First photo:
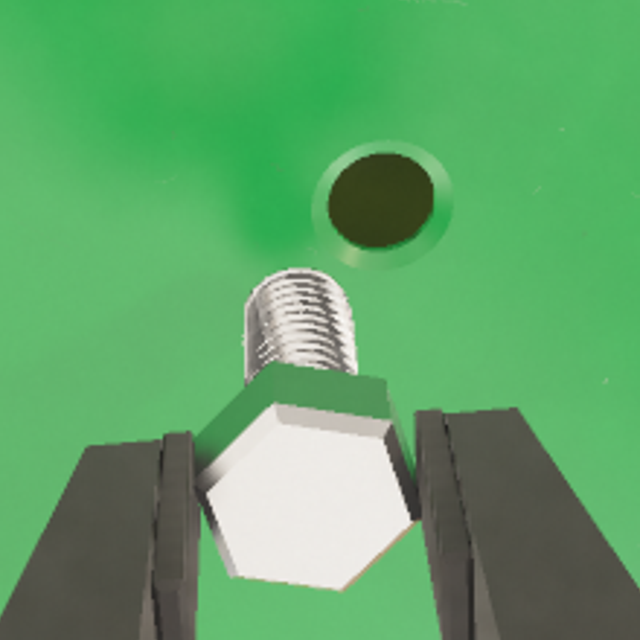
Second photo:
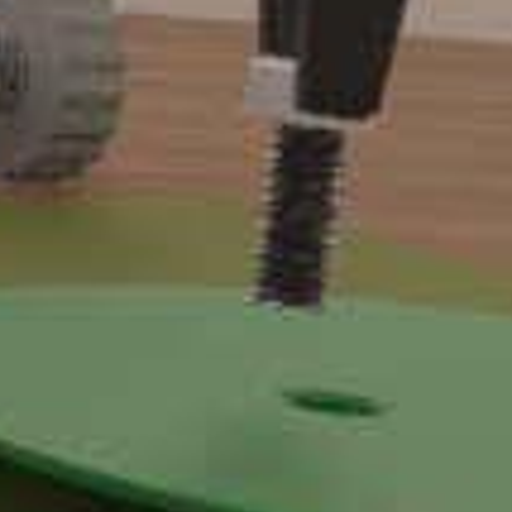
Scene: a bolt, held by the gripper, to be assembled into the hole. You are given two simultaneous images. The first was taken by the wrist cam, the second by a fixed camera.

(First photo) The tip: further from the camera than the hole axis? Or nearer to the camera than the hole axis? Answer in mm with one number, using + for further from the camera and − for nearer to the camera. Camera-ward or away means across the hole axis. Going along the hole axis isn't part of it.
3
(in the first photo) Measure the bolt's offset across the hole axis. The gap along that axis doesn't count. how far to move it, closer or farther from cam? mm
closer, 3 mm
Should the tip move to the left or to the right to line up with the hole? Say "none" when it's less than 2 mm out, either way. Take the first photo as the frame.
Right
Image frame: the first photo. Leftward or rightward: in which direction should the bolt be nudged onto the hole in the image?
Rightward
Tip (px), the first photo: (297, 312)
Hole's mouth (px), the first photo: (383, 206)
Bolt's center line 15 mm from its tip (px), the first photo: (303, 403)
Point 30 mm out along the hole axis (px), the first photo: (440, 372)
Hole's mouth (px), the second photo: (333, 403)
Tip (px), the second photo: (287, 306)
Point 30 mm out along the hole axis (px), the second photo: (369, 148)
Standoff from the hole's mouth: 9 mm
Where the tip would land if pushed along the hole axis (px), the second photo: (277, 382)
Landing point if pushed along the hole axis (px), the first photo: (288, 265)
